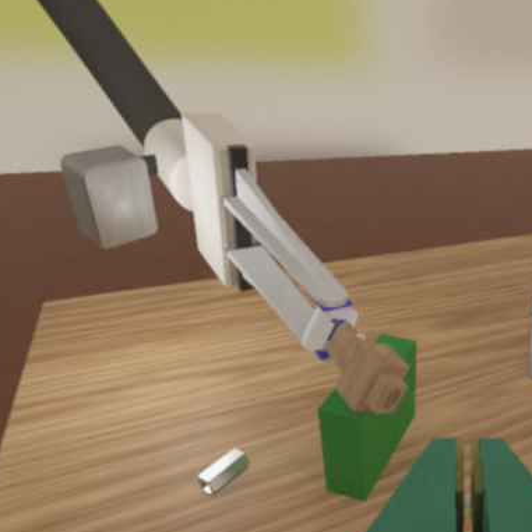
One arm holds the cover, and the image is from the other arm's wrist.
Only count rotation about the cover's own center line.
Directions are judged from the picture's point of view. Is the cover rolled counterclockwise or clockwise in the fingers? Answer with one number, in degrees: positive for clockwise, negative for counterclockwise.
24
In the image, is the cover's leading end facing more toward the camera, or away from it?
Toward
